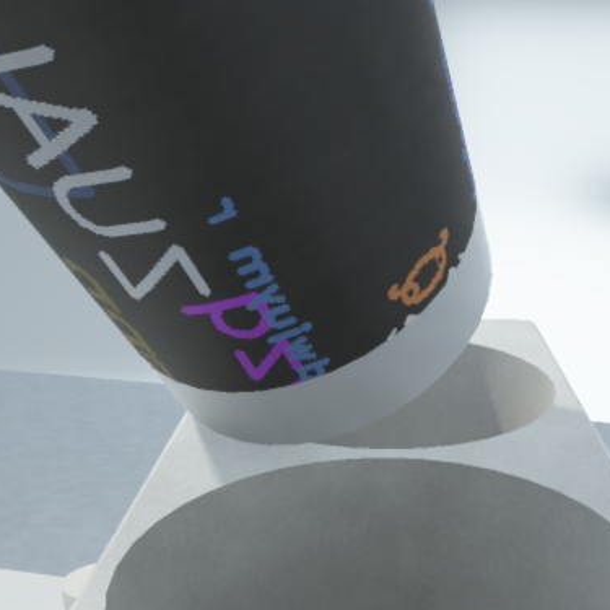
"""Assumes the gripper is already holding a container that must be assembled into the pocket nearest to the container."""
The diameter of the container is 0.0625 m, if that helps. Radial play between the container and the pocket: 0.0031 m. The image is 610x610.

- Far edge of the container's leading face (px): (302,211)
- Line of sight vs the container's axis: 50°
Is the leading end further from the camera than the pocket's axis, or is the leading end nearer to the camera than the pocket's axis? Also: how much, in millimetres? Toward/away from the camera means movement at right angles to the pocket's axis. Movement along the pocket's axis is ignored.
9.0 mm nearer
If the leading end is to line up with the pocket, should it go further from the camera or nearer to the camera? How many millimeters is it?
9.0 mm further
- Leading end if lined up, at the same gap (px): (387,298)
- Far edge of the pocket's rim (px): (382,334)
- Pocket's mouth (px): (387,381)
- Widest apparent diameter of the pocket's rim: 340 px
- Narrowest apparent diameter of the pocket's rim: 114 px
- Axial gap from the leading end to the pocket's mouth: 16.6 mm
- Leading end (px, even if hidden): (325,309)
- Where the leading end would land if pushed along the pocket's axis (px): (329,397)
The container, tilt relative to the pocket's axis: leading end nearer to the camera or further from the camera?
Further
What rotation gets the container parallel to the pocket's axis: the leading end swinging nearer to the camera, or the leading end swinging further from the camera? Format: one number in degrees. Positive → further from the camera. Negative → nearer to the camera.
-30
